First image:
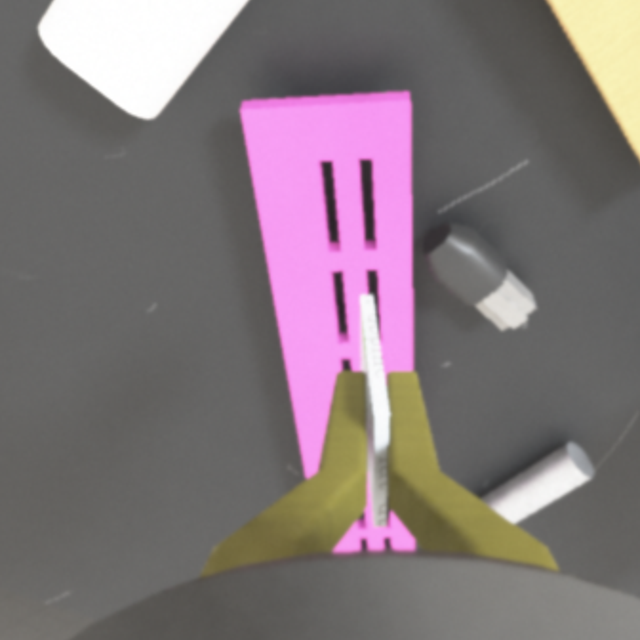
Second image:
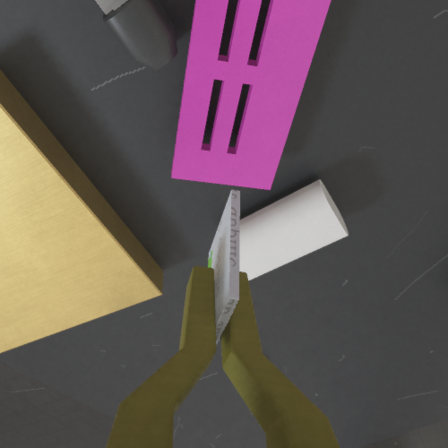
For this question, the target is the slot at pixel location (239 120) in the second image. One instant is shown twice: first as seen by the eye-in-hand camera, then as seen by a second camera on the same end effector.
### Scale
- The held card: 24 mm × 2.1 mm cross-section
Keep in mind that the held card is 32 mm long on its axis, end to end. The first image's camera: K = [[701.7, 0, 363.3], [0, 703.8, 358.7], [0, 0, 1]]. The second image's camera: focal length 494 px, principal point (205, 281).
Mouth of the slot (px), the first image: (330, 208)
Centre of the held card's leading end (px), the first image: (366, 349)
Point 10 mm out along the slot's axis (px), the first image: (329, 231)
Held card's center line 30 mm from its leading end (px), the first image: (379, 465)
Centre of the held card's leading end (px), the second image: (223, 223)
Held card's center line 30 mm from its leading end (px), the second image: (219, 322)
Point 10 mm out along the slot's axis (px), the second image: (241, 137)
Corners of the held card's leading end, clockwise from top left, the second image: (231, 188), (240, 190), (216, 254), (208, 252)
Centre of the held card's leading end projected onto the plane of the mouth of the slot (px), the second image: (214, 120)
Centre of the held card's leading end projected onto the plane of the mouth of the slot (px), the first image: (364, 203)

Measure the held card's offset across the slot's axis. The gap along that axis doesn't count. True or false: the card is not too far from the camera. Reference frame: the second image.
True

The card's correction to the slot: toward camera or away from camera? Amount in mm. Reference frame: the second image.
Away from camera, 1.7 mm.

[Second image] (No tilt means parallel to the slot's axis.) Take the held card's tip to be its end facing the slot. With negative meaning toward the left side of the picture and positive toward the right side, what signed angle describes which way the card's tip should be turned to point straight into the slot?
-5°

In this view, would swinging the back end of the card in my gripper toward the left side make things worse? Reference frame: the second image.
Yes

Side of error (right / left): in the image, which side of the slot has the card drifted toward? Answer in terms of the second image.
Left

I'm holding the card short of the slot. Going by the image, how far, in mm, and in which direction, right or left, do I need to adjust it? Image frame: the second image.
8.2 mm, right

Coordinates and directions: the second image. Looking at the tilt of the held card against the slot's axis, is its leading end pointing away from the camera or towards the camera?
Towards

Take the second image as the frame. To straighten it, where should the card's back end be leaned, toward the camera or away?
It should be leaned toward the camera.

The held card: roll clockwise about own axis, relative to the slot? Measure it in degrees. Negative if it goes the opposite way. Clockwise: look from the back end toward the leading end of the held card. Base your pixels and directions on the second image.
+3

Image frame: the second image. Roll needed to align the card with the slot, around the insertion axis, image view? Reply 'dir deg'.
ccw 3

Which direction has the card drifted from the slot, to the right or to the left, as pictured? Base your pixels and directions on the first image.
It has drifted to the right.

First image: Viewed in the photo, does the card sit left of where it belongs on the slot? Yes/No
No

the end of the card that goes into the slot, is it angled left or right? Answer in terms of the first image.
left
